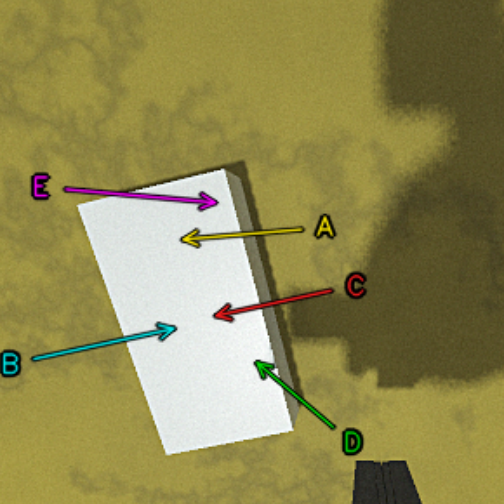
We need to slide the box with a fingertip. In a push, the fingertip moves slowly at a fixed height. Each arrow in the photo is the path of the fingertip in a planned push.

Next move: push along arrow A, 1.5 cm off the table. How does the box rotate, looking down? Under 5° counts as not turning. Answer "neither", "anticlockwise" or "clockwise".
anticlockwise
